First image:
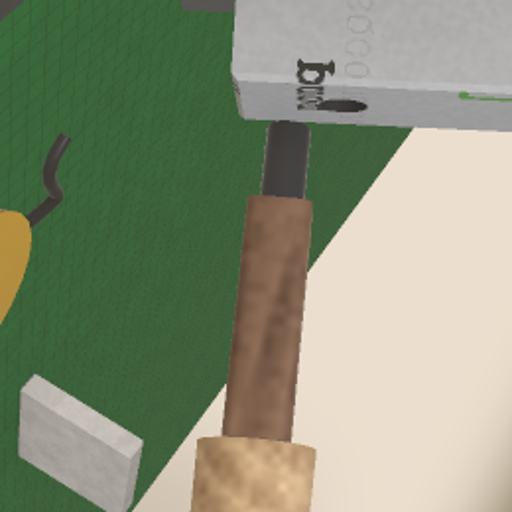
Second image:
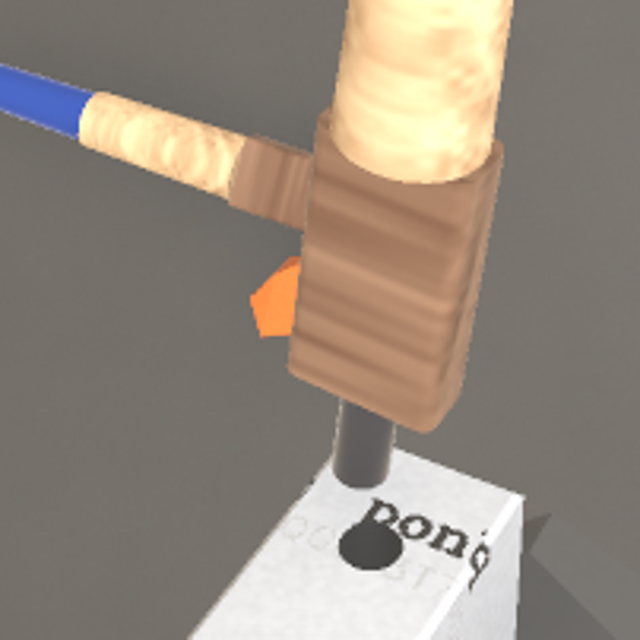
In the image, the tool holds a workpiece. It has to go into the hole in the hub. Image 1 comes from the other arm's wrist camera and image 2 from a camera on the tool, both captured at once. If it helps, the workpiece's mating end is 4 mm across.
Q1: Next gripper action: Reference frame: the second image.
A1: Tilt the workpiece's tail end 6° to the left, pivoting on its leading end. Move the workpiece 0.8 mm to the right and 5.7 mm nearer to the camera. Then push it straight in.
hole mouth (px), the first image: [343, 105]
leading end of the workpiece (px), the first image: [289, 127]
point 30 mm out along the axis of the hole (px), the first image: [327, 455]
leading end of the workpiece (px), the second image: [360, 469]
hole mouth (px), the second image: [370, 546]
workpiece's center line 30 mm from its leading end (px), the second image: [414, 110]
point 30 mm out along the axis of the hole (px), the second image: [374, 179]
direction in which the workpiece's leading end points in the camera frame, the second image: [-0.12, 0.84, 0.52]
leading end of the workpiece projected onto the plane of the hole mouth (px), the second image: [359, 484]
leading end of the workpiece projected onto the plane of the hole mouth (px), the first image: [290, 113]

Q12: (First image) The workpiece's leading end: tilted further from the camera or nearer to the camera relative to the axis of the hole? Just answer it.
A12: further

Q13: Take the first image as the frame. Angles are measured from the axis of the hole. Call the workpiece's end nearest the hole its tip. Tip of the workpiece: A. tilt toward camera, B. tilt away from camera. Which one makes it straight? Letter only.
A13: A
